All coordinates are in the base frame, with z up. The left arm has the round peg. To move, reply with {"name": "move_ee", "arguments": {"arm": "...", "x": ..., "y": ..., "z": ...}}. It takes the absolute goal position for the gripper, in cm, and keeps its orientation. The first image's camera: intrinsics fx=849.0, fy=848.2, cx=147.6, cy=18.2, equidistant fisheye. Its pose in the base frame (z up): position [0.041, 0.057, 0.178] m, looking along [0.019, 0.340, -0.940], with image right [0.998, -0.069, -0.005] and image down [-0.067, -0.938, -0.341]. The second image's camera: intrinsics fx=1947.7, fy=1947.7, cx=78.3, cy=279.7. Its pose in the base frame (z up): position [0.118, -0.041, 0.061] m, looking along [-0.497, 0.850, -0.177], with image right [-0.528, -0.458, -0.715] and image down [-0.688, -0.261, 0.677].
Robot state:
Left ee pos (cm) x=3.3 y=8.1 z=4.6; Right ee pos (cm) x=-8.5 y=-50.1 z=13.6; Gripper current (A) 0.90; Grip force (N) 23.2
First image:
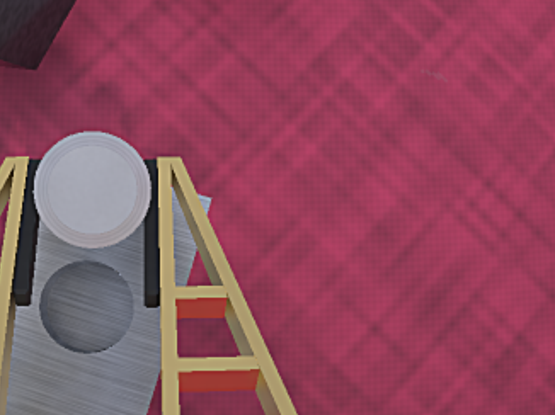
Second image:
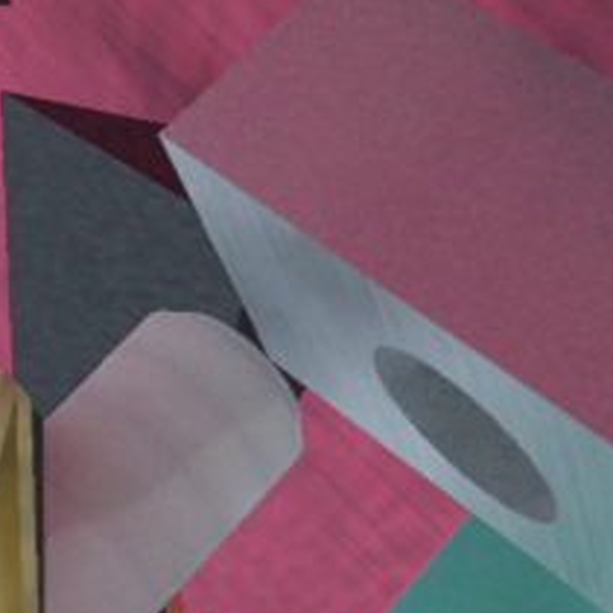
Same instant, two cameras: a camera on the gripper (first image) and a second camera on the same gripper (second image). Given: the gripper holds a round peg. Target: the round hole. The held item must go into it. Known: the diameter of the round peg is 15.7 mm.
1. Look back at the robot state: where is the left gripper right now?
x=3.3 y=8.1 z=4.6

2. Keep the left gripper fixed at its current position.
{"name": "move_ee", "arguments": {"arm": "left", "x": 3.3, "y": 8.1, "z": 4.6}}

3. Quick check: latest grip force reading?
23.2 N
